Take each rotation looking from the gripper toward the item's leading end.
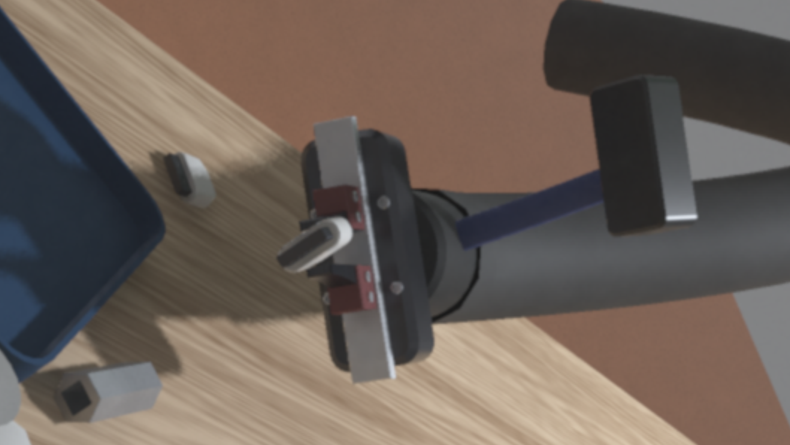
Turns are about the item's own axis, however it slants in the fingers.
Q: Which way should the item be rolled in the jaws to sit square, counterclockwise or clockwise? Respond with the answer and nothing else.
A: Counterclockwise
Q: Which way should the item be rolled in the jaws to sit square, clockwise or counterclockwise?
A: Counterclockwise
